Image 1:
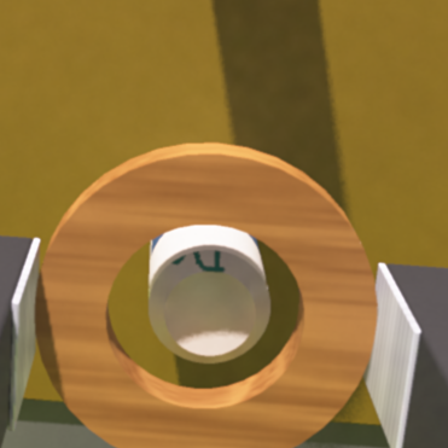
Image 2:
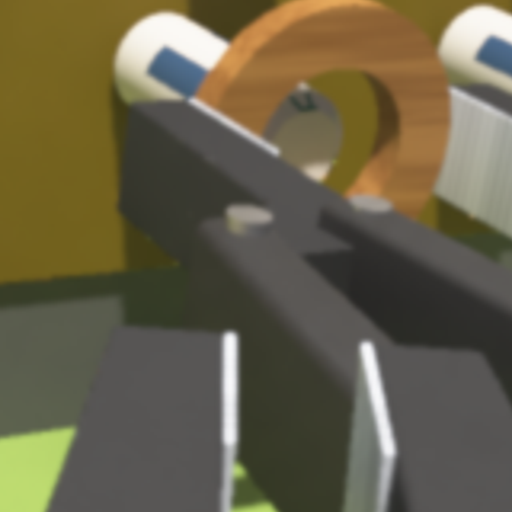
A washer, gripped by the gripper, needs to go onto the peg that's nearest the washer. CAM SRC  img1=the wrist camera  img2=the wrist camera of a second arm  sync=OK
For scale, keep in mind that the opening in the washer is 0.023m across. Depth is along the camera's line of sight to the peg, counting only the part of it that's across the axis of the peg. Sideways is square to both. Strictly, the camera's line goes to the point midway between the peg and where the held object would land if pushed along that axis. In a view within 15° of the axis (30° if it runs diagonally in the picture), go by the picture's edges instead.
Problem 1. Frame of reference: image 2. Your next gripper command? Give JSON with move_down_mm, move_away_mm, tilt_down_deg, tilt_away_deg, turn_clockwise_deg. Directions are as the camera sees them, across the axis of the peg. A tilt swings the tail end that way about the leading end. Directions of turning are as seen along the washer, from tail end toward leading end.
{"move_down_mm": 1.4, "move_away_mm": 1.9, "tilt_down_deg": 0, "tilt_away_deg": 0, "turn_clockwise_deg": 0}

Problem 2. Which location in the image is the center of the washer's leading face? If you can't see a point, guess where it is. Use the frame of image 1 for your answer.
(203, 302)

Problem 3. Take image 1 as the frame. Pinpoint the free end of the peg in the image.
(209, 313)

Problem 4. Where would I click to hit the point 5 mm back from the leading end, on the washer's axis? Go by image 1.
(204, 319)

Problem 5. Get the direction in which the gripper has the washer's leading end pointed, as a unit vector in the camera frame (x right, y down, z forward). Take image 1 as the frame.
[0.04, -0.30, 0.95]

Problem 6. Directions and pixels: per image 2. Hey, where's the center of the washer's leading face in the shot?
(306, 140)

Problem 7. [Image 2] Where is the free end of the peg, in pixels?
(303, 150)

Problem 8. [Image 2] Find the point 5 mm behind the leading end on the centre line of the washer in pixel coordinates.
(328, 153)

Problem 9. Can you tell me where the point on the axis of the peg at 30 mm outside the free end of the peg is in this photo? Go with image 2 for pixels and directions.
(444, 235)

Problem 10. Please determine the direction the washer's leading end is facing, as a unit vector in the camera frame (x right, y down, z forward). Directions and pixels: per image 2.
[-0.50, -0.39, 0.77]

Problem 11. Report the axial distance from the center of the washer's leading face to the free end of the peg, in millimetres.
1.5

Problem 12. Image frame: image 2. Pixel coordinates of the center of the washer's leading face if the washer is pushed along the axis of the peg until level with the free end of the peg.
(299, 136)

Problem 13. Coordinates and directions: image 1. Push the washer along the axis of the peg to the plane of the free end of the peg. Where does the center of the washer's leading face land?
(202, 297)
